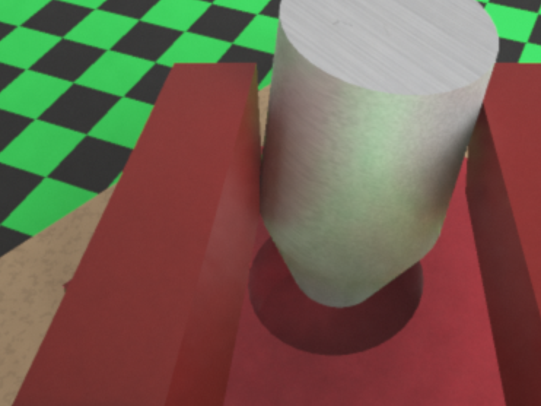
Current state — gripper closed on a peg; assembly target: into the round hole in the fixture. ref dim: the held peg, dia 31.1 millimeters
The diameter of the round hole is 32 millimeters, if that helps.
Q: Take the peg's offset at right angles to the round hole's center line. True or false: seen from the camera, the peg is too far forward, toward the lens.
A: True
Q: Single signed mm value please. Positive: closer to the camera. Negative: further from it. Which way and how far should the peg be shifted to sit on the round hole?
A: -1.4
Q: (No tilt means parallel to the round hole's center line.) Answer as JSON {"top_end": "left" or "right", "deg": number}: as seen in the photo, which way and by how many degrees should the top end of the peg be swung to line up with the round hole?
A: {"top_end": "left", "deg": 9}
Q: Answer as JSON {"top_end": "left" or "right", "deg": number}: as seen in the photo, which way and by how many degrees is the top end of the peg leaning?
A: {"top_end": "right", "deg": 9}
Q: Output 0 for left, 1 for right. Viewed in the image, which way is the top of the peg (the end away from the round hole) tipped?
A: 1
